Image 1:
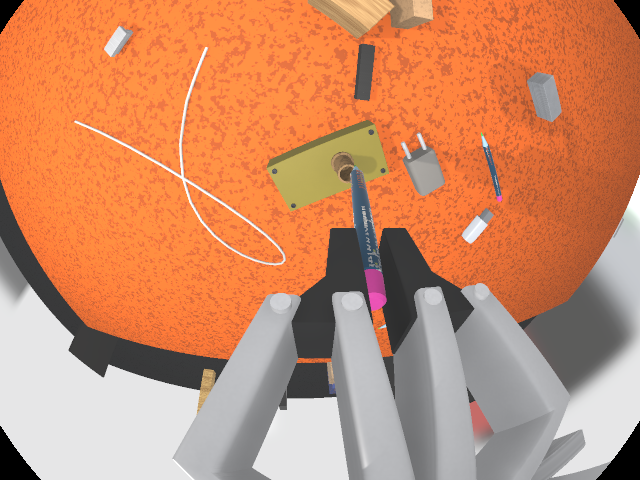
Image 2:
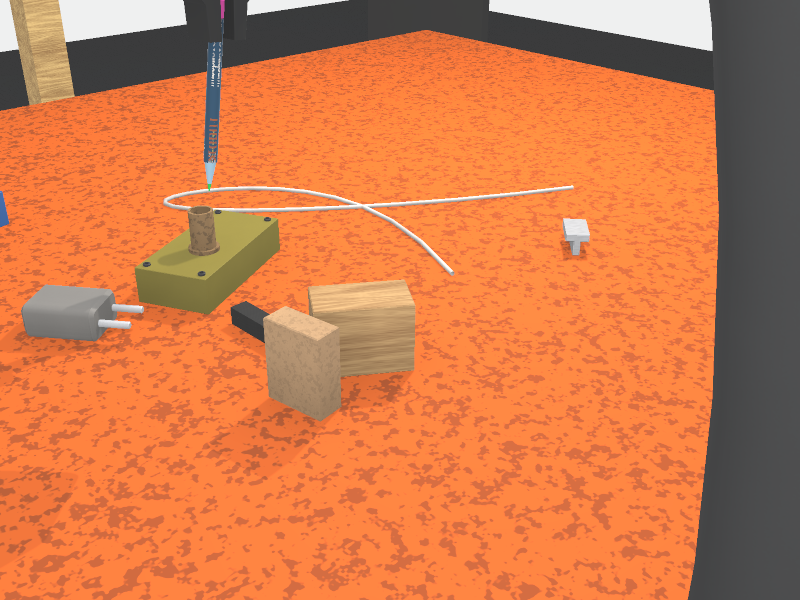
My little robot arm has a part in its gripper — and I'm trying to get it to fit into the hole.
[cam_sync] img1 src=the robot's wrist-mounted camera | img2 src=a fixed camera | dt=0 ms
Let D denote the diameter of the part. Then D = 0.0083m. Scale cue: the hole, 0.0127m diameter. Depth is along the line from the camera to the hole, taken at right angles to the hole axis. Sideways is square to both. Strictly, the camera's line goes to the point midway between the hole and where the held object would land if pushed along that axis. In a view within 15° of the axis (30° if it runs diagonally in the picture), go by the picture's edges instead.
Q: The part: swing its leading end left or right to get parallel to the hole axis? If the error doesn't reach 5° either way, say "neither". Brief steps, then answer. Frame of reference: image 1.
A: Leading end at (355, 165)
50 mm back along its center line: (360, 199)
If it were straight, that would be at (376, 200)
The difference has a component of 13.4 px left
At about 1.99 px/mm, that's 13.4 / 1.99 = 6.7 mm
Its rear end leans asin(6.7 / 50) = 8° that way, so its leading end points right
=> left
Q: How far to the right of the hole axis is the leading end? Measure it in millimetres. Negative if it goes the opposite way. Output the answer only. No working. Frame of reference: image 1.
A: 7.6
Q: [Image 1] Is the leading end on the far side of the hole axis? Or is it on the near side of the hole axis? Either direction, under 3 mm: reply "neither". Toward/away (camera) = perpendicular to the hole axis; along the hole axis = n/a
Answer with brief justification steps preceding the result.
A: Image 1: leading end at (355, 165), hole at (347, 174)
Image 2: leading end at (209, 190), hole at (200, 210)
Let g be the gap along the axis, d the offset away from image 1's camera, and s the offset to the right in image 1
s ≈ 7.6 mm
In image 1 it looks -3.0 mm out along the axis: 0.42 g + 0.91 d - 0.05 s = -3.0
In image 2 it looks 11.3 mm out along the axis: 0.93 g + 0.16 d - 0.34 s = 11.3
Solving: g = 16.8 mm, d = -10.6 mm
=> near side
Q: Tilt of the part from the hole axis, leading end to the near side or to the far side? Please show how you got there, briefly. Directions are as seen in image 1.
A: If it were straight, the part would be seen about 24° from end-on
It's seen about 20° from end-on
Its rear end leans 24 - 20 = 4° to the near side, so its leading end points to the far side
=> far side
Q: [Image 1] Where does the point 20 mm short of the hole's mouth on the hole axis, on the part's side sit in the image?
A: (353, 184)
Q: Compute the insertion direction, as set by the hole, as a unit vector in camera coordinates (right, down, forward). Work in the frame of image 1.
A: [-0.07, -0.58, 0.81]
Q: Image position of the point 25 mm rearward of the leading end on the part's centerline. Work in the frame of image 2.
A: (210, 150)
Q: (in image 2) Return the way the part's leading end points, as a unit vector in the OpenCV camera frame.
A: [-0.12, 0.92, 0.36]
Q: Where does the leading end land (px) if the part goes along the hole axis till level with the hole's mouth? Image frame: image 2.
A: (211, 216)
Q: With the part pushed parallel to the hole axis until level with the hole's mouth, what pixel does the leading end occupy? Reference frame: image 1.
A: (350, 158)
